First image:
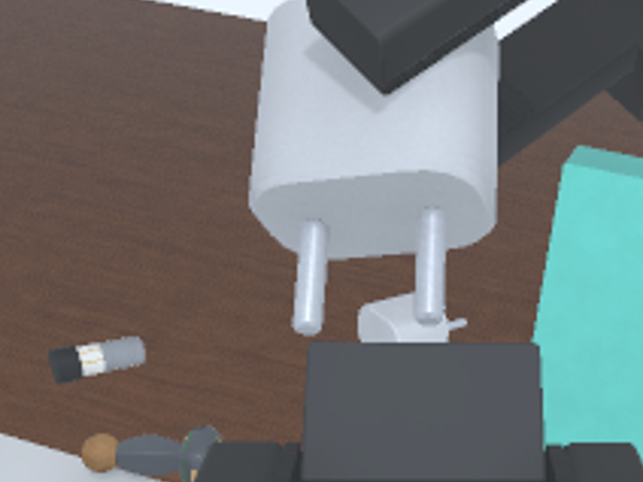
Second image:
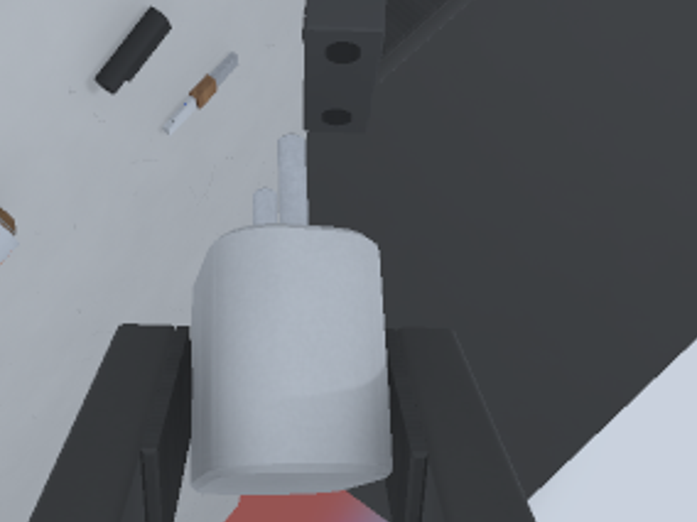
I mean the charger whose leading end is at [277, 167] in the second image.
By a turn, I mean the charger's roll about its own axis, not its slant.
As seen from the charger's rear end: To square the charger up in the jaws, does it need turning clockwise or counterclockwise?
Counterclockwise
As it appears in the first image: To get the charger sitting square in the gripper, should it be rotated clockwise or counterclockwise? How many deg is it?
14 degrees clockwise
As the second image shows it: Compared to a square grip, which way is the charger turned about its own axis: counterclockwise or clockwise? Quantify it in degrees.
14 degrees clockwise
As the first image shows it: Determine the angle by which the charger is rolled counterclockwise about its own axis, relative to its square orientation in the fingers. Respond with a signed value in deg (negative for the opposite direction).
14
